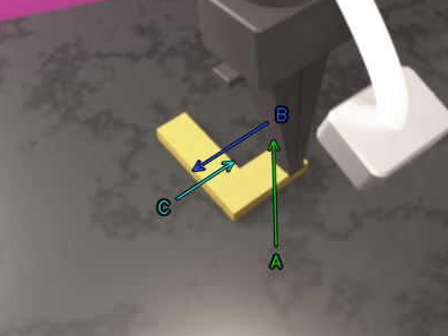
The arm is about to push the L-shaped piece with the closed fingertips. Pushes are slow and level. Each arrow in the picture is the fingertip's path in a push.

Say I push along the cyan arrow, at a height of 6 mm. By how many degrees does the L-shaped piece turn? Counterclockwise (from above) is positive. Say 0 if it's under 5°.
0
